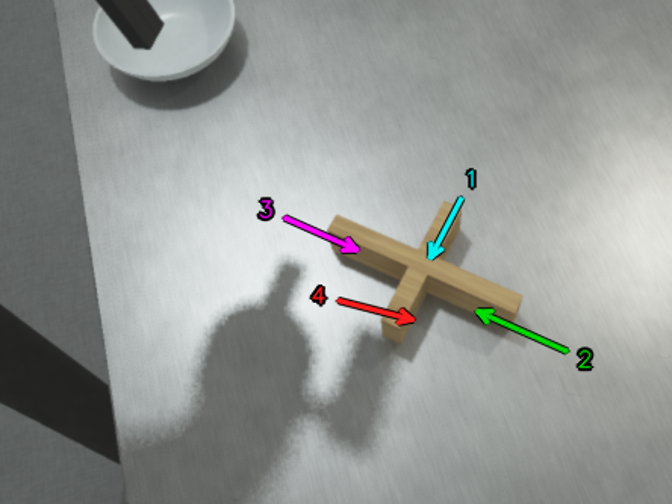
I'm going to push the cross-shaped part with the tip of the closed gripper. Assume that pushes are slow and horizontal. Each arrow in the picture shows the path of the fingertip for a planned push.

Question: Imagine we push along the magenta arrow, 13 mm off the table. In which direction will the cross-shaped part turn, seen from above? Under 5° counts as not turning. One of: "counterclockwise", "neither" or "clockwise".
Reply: neither
